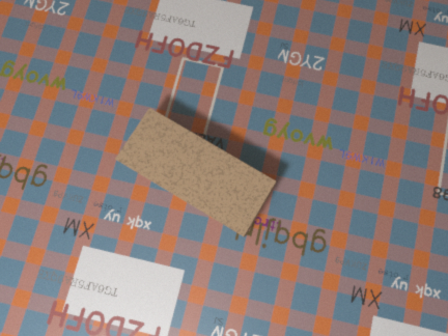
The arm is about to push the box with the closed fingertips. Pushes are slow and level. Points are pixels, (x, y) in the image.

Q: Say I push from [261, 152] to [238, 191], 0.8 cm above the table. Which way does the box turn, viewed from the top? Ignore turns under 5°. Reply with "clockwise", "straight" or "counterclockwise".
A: clockwise
